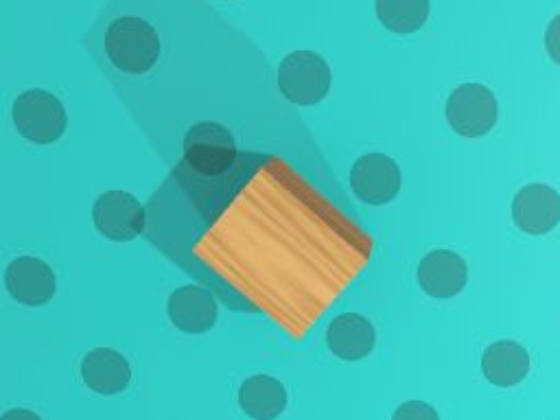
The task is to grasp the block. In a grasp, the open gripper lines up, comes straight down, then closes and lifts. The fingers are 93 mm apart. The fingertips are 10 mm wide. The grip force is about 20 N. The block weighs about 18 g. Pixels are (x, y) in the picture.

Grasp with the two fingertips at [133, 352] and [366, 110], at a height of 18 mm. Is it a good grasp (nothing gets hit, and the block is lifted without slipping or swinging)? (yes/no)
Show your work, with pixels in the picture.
Way in: clear.
The fingers overlap it by 10 mm from their tips.
Width at the pads: 29 mm
Once gripped, the pads press on it about 5° from head-on.
Weight: about 18 g
Center of mass: [287, 245], 10 mm horizontally from the middle of where it's gripped
The pads can hold that.
Answer: yes
